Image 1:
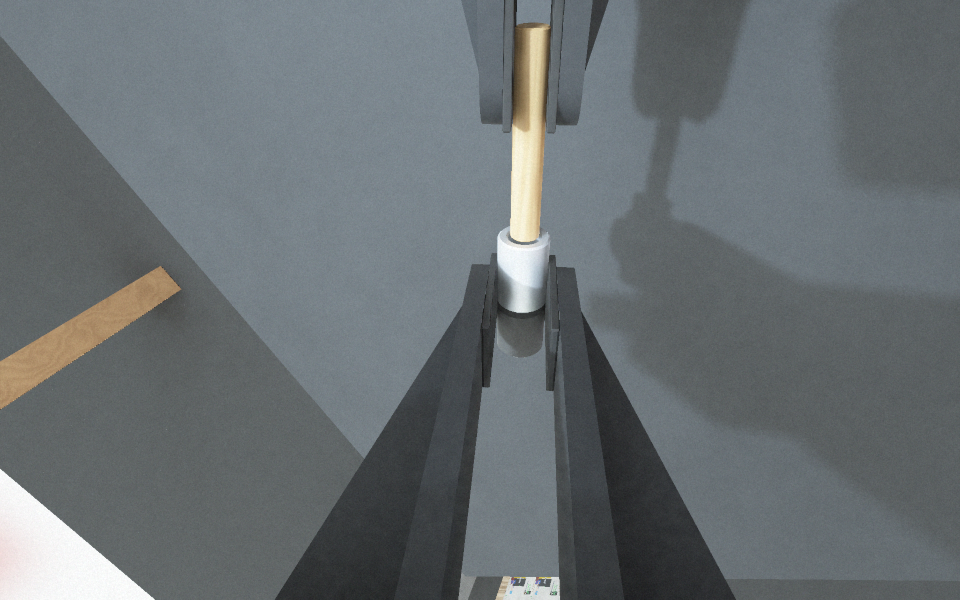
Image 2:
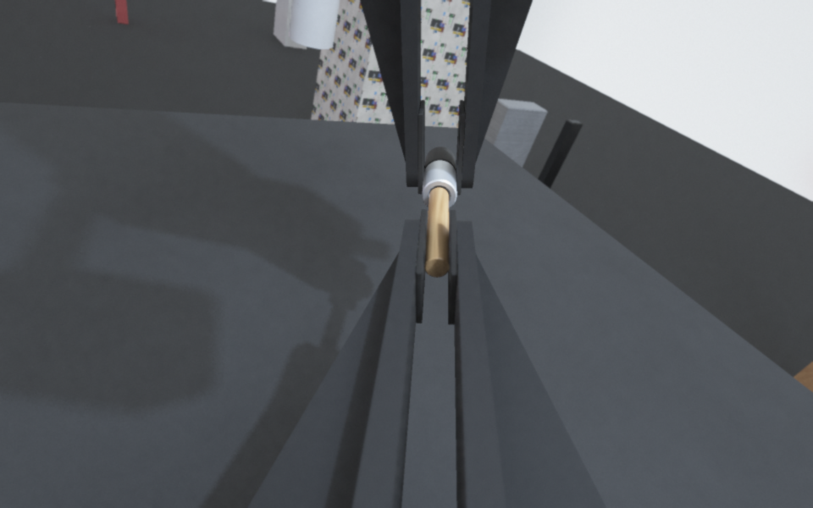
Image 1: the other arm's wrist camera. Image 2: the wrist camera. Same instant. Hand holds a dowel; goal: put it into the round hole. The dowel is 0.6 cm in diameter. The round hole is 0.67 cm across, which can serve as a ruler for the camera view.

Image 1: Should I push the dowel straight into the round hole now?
Yes. It's lined up and straight, so guide it straight in.
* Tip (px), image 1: (524, 235)
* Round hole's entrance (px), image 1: (524, 235)
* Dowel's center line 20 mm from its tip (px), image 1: (528, 141)
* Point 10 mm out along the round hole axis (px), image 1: (525, 191)
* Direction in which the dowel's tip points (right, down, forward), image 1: [0.02, 0.80, 0.59]
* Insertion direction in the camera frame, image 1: [0.01, 0.80, 0.60]
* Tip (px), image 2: (438, 195)
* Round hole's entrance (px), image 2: (439, 196)
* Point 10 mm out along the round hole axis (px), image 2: (438, 211)
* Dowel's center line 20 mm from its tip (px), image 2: (437, 227)
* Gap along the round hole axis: 0 mm
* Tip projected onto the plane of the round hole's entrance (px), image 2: (438, 195)
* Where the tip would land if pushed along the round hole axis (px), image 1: (524, 236)
